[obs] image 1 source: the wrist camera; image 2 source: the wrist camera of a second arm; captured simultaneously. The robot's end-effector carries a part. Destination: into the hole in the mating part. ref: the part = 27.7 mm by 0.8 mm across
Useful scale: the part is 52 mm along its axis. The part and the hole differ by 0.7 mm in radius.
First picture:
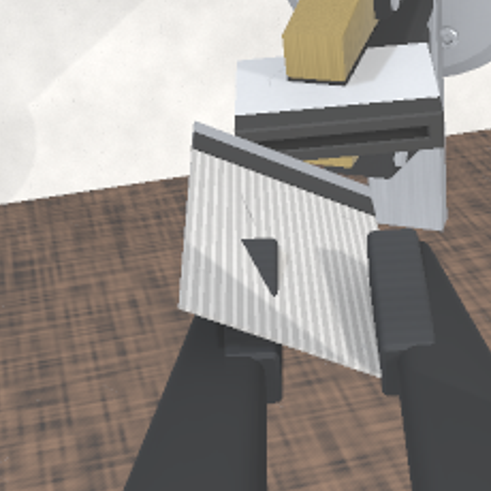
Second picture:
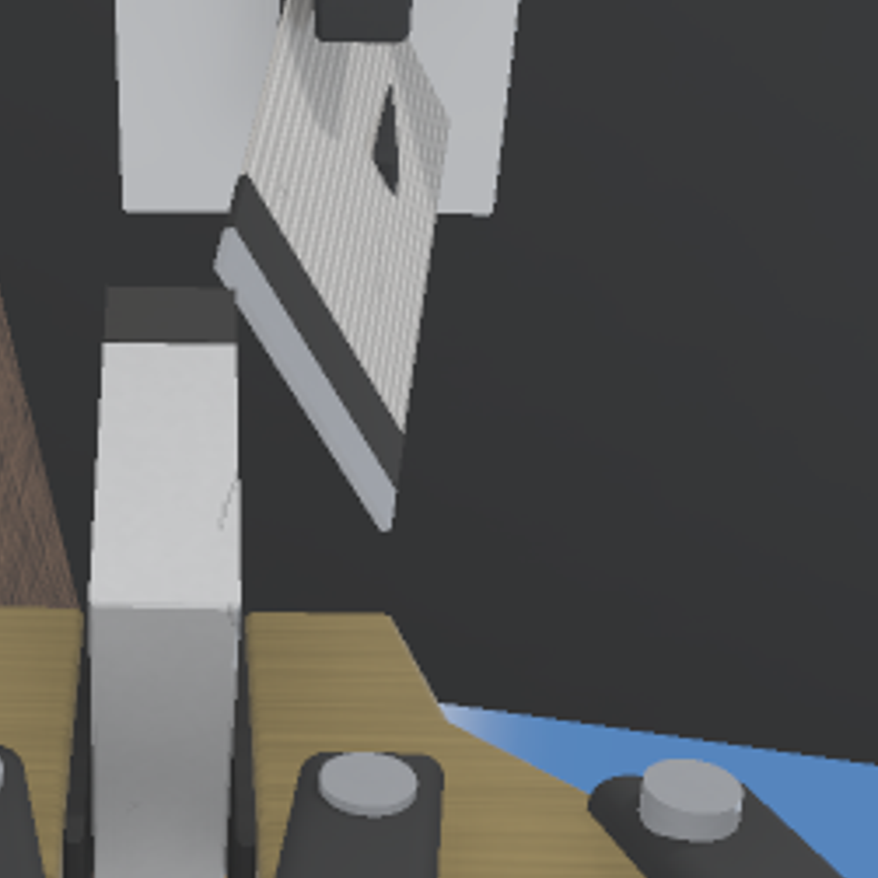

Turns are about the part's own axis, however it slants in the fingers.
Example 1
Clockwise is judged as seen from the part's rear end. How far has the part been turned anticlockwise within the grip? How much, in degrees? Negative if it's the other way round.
-27
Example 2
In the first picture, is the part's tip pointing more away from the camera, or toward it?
Away
